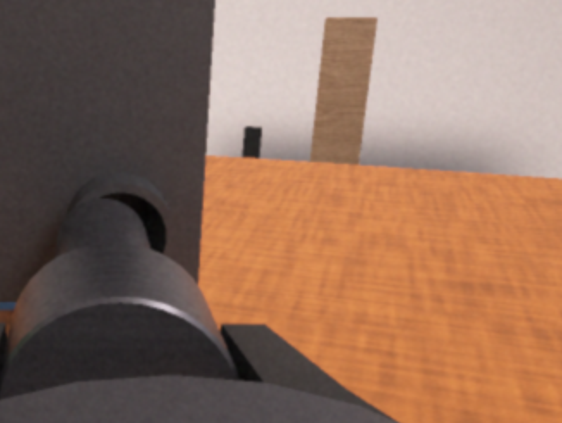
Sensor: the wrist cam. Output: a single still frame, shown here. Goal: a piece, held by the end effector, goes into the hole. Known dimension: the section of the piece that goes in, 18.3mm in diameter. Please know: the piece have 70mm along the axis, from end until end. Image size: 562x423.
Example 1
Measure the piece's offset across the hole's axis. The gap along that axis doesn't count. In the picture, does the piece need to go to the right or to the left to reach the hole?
It needs to go to the right.
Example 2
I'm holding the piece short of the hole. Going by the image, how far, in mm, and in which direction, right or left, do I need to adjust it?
4.0 mm, right
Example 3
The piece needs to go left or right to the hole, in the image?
Right
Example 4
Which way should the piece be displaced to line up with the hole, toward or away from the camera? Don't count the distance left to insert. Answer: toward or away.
away
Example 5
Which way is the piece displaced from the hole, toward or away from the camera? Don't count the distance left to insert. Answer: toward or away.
toward
